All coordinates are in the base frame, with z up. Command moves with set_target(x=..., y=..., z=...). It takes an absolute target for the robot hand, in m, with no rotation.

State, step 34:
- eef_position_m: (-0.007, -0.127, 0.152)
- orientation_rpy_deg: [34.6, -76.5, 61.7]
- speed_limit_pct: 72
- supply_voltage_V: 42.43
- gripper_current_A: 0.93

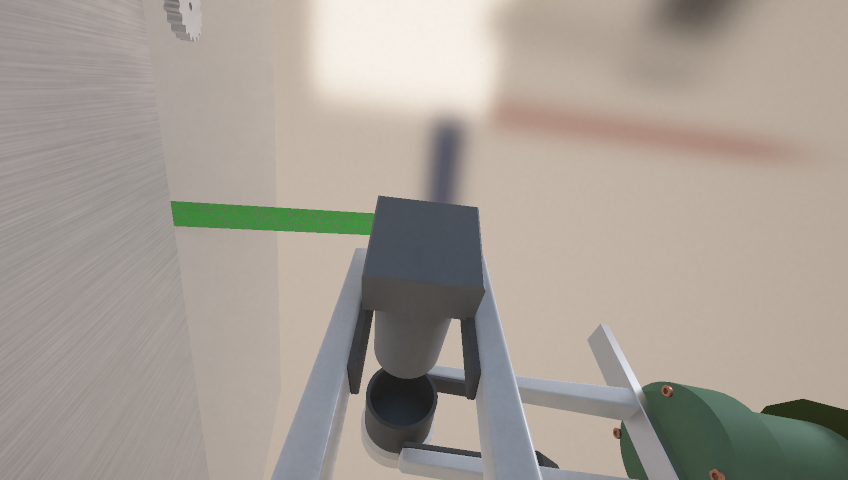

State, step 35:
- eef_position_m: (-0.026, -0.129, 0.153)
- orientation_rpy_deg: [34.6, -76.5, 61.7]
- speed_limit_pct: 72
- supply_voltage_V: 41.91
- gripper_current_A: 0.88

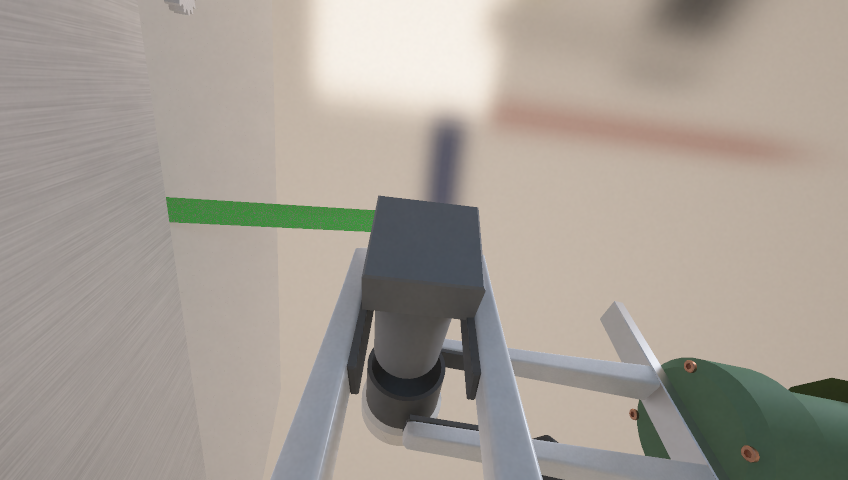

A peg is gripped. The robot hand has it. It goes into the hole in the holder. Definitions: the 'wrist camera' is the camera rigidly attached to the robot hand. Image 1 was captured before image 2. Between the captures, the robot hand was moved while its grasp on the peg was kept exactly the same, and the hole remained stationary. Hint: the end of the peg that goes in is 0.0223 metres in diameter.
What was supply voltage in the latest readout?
41.91 V
